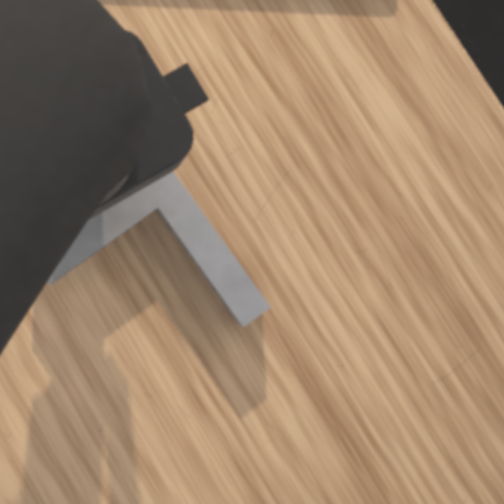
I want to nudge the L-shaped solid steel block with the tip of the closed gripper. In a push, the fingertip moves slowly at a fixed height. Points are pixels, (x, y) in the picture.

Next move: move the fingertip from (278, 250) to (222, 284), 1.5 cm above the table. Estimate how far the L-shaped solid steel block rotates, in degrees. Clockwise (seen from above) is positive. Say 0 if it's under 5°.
16

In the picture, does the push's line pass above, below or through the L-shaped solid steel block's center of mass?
Below it

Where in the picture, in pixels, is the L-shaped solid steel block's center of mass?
(155, 238)

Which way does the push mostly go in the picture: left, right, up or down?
left
